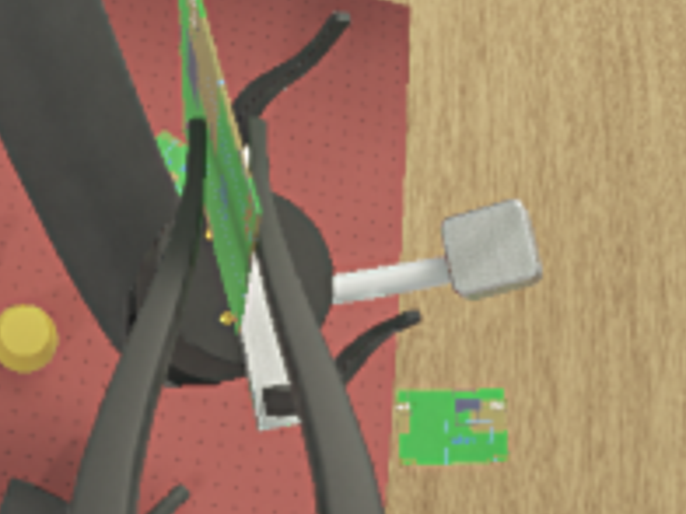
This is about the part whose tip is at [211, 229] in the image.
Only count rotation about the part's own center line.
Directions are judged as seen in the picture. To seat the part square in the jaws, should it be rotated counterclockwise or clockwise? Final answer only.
clockwise
